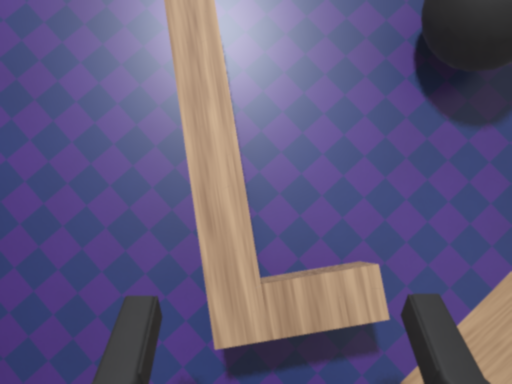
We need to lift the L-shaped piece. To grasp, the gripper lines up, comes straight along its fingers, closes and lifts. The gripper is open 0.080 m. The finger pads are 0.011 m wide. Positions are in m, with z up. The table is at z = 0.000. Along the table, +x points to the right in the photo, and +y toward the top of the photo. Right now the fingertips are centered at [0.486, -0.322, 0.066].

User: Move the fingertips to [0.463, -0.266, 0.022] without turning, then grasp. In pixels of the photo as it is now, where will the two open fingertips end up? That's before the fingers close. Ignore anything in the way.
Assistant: [132, 164] and [310, 164]

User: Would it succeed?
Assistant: Yes

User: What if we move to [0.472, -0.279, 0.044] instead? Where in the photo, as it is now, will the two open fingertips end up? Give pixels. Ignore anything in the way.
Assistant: [139, 186] and [342, 185]
